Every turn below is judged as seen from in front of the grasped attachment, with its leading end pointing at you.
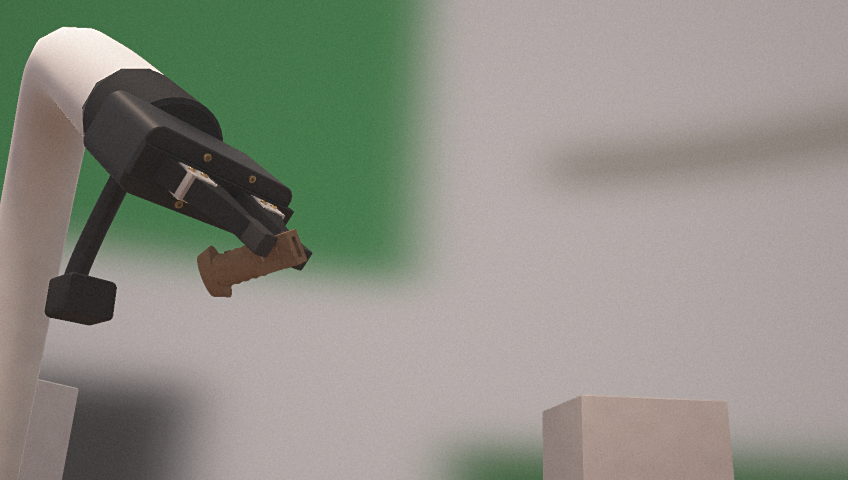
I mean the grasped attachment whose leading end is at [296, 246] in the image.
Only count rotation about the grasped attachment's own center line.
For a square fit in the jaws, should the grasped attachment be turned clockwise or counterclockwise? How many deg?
31 degrees clockwise
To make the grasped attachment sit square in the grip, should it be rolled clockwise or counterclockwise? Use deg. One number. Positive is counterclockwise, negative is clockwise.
-31
